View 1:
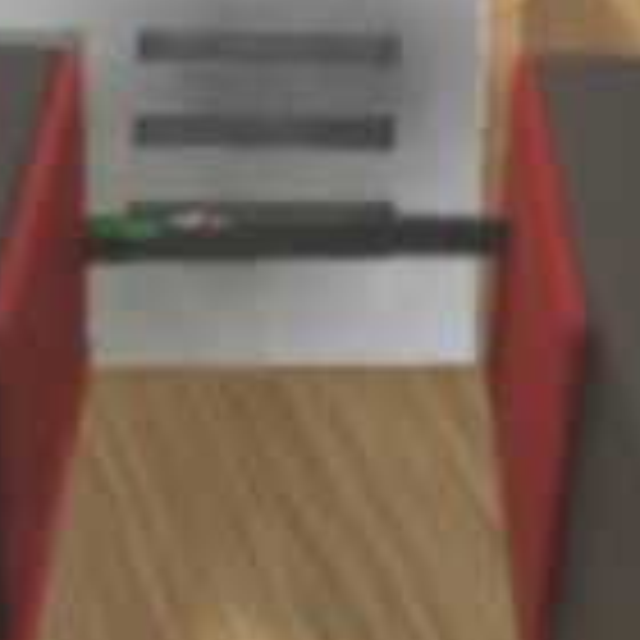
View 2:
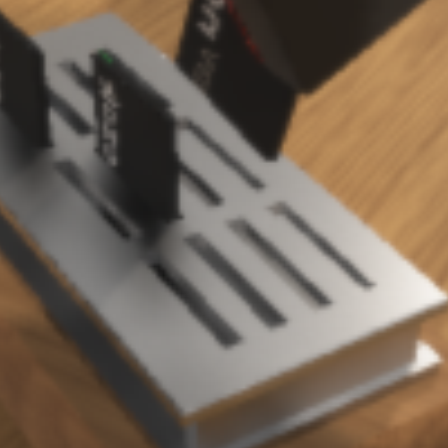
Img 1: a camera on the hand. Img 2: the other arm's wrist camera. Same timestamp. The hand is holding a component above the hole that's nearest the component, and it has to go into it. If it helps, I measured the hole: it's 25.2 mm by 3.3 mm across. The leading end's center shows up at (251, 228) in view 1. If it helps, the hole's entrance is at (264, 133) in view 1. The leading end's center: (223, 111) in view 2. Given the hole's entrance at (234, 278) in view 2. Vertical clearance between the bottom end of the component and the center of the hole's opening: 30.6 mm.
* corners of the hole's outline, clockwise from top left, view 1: (130, 114), (398, 117), (397, 152), (128, 150)
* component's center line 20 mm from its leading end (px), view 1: (283, 235)
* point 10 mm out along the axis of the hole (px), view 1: (261, 153)
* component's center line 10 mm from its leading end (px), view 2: (241, 49)
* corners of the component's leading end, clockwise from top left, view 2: (173, 64), (185, 63), (277, 161), (264, 163)
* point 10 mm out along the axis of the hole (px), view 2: (234, 226)
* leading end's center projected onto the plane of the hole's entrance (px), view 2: (224, 282)
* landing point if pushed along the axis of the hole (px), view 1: (263, 152)
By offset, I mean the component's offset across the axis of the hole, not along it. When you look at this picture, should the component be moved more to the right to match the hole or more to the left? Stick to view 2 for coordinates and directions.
right
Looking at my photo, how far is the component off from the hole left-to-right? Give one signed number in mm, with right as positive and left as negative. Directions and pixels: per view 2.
-1.5 mm
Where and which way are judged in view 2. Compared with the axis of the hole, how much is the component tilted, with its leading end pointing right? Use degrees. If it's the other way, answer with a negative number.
-13.8
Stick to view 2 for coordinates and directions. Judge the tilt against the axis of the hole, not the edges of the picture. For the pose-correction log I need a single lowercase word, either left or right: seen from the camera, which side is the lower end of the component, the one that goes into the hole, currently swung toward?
left
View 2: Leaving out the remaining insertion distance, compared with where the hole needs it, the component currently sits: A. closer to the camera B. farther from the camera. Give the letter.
A
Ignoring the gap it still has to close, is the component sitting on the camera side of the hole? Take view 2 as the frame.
Yes
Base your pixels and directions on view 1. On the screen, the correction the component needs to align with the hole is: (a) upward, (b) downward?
(a) upward
